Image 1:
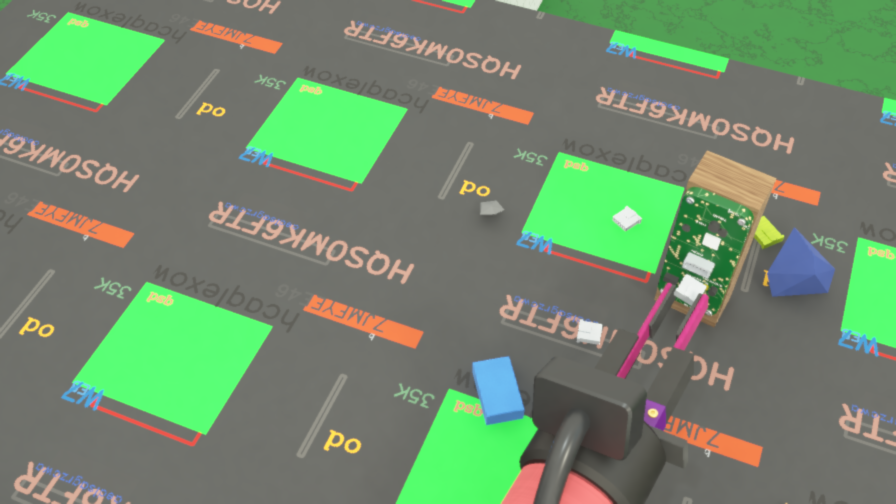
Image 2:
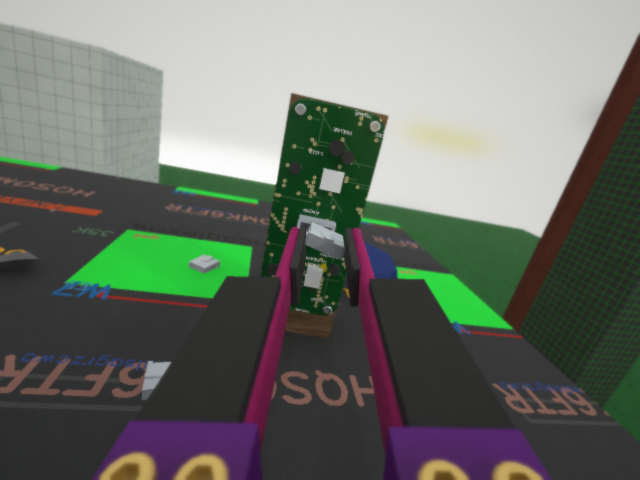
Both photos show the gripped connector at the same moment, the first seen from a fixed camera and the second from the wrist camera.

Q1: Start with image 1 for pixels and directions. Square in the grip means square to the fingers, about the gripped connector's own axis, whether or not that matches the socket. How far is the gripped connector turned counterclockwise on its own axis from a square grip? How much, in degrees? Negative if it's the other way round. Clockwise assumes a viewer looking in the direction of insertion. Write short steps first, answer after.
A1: Across its leading end, its midline runs from (685, 275) to (705, 288)
Square in the fingers, that would run from (684, 278) to (706, 285)
So it's rolled about 24° clockwise
Answer: -24
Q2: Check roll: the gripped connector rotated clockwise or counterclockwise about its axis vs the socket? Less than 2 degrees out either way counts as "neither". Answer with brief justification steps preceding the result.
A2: Across its leading end, its midline runs from (685, 275) to (705, 288)
Matched to the socket, that would run from (684, 277) to (706, 286)
So it's rolled about 12° clockwise
Answer: clockwise
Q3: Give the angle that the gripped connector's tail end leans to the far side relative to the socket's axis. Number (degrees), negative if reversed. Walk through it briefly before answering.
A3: Leading end at (695, 281)
10 mm back along its center line: (689, 292)
If it were straight, that would be at (689, 292)
The difference has a component of 0.0 px to the near side
At about 0.92 px/mm, that's 0.0 / 0.92 = 0.0 mm
Its tail end leans asin(0.0 / 10) = 0° that way
Answer: 0
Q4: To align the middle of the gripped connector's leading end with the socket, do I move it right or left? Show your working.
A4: Leading end at (695, 281), socket at (696, 269)
Gap along the axis ≈ 13.6 mm
Pushed straight in, it lands at (703, 268)
Its miss has a component of 5.5 px right
Scale that way ≈ 1.51 px/mm
Offset = 5.5 / 1.51 = 3.6 mm
Answer: left
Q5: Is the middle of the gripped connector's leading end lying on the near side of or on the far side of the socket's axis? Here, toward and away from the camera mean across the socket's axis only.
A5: near side
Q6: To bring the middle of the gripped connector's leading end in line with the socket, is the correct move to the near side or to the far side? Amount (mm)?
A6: 4.5 mm to the far side
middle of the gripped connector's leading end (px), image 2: (325, 233)
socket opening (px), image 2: (315, 230)
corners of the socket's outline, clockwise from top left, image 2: (301, 221), (332, 228), (330, 238), (298, 232)
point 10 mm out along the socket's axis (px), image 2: (314, 236)
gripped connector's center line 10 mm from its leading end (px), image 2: (325, 240)
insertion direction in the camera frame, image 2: [0.02, -0.34, 0.94]
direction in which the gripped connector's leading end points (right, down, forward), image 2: [0.02, -0.34, 0.94]
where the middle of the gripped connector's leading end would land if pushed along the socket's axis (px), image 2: (325, 224)
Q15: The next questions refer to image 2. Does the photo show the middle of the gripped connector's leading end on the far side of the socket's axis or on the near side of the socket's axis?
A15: near side
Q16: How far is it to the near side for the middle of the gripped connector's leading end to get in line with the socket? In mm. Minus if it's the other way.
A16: -3.2
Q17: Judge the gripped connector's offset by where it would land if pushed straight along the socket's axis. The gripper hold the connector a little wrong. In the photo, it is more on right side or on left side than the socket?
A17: Right side
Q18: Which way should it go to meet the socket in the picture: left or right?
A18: Left
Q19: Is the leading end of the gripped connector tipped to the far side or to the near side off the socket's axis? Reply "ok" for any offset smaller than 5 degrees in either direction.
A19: ok
